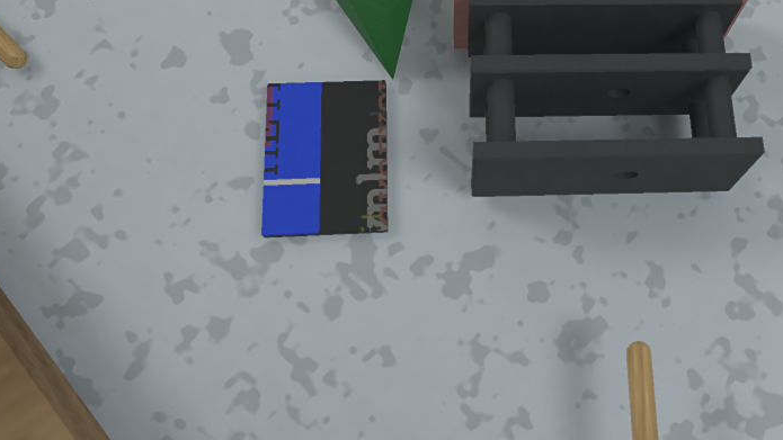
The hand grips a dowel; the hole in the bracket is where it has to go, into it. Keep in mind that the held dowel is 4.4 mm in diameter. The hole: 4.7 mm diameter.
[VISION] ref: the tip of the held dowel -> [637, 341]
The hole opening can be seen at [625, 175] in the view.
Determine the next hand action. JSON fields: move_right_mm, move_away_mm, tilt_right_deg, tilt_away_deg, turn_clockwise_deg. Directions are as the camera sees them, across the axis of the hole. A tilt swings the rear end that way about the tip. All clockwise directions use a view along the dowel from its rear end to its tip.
{"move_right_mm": 0.5, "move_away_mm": 0.2, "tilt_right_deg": 0, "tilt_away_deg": 1, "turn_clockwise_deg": 0}
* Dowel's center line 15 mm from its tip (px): [644, 431]
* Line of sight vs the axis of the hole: 73°
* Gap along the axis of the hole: 30.7 mm
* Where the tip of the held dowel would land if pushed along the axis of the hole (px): [623, 175]
